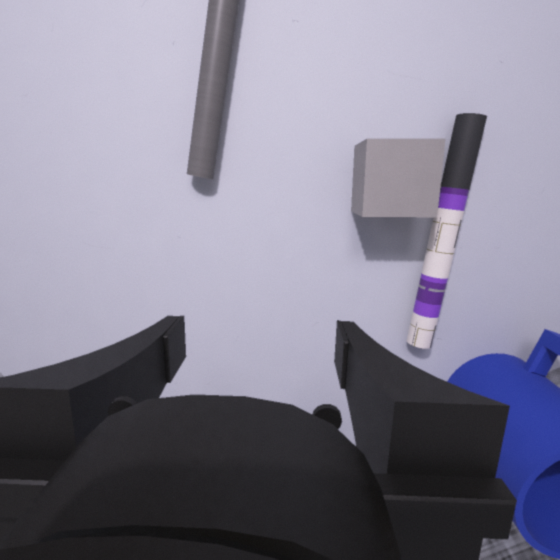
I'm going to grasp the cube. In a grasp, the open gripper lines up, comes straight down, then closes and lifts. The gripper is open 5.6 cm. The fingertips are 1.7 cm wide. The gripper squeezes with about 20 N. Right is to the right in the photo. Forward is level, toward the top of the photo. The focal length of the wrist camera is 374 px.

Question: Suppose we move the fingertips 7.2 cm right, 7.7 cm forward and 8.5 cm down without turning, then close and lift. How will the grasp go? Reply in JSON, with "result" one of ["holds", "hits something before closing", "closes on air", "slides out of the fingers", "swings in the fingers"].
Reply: {"result": "holds"}

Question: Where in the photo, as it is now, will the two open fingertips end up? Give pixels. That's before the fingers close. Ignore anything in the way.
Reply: [352, 142] and [457, 144]

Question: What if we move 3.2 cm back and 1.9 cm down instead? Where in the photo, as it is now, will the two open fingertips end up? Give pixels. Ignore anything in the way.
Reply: [201, 386] and [327, 391]

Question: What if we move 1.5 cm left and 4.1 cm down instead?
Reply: [178, 301] and [294, 305]

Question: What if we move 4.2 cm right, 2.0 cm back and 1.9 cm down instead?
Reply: [296, 361] and [426, 366]

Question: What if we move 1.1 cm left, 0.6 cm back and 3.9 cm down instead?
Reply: [185, 315] and [302, 318]

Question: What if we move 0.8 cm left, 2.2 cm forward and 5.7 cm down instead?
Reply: [198, 250] and [308, 253]

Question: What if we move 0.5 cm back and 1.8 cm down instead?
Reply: [197, 330] and [330, 334]

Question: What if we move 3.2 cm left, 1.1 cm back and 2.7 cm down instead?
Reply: [132, 334] and [255, 338]

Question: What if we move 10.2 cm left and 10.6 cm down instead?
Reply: [75, 269] and [160, 272]
